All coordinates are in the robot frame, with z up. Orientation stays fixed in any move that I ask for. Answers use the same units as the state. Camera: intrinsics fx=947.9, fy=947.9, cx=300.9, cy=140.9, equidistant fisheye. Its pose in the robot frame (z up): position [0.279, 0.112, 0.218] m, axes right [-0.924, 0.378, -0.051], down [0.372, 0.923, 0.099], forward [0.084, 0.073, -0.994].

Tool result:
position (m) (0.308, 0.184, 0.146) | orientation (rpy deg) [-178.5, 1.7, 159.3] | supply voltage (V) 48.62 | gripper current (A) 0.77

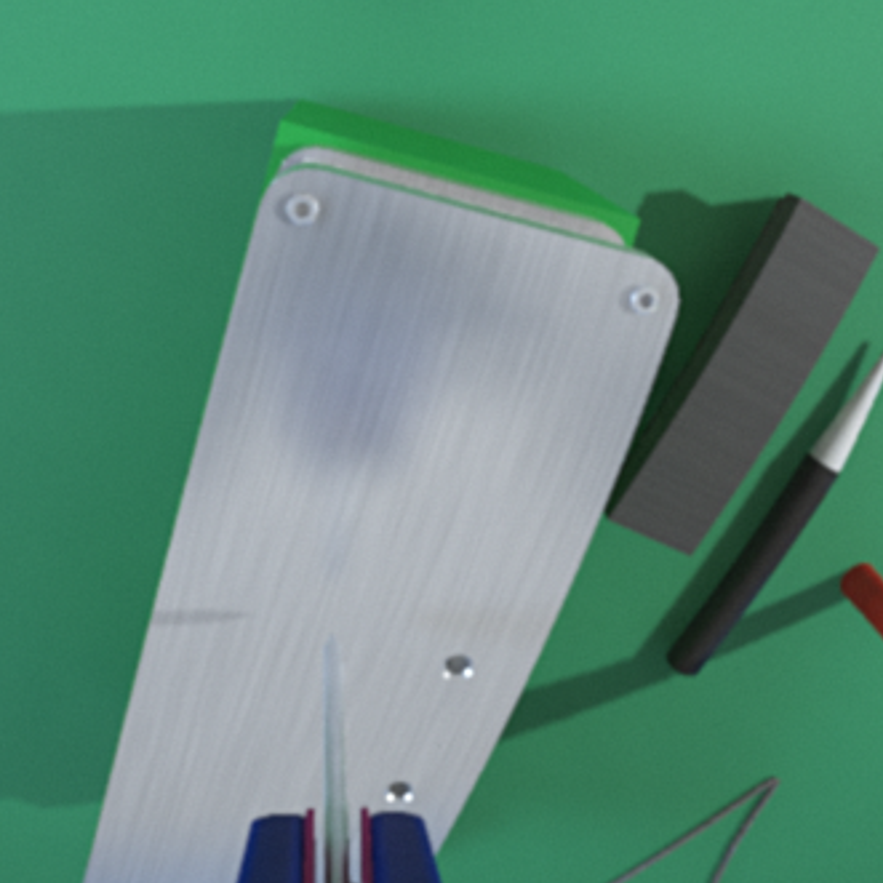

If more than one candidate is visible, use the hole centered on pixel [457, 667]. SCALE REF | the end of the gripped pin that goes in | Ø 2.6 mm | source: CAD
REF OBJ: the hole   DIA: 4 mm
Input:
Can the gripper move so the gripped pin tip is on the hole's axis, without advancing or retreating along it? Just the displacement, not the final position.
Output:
(-0.013, 0.018, 0.000)
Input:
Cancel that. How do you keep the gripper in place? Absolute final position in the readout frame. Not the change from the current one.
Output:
(0.308, 0.184, 0.146)
